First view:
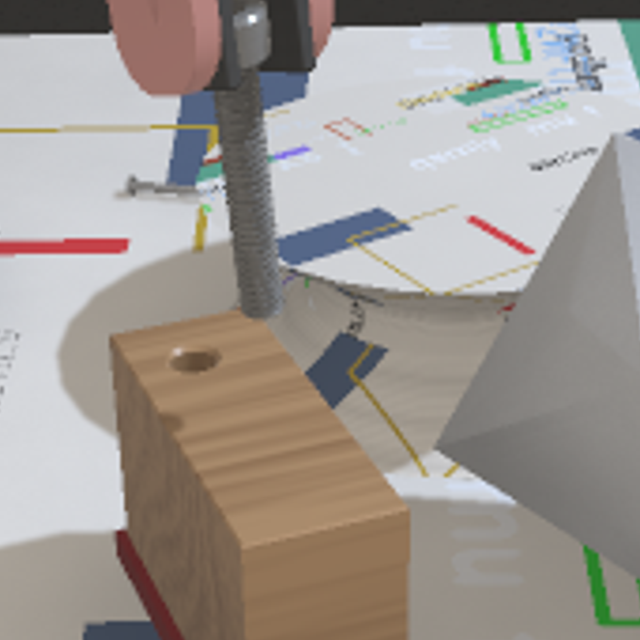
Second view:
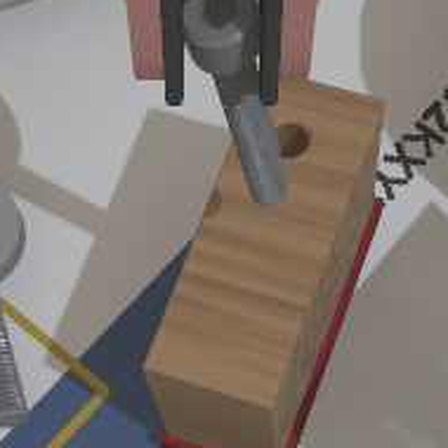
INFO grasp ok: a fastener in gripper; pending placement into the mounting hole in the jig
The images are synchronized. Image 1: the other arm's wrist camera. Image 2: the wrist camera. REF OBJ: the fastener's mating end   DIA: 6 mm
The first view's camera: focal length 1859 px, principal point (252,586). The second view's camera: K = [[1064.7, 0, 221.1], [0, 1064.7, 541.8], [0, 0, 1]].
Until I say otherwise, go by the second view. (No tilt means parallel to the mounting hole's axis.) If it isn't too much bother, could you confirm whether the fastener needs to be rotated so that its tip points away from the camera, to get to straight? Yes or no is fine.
No
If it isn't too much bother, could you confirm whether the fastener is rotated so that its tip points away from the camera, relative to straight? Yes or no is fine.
Yes
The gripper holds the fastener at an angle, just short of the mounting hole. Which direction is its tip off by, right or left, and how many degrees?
Right, 7 degrees
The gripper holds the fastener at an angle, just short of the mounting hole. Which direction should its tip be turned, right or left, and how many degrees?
Left, 7 degrees
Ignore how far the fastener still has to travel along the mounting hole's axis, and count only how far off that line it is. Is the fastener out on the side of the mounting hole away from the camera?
No
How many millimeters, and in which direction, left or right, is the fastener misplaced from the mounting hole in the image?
3.4 mm, left
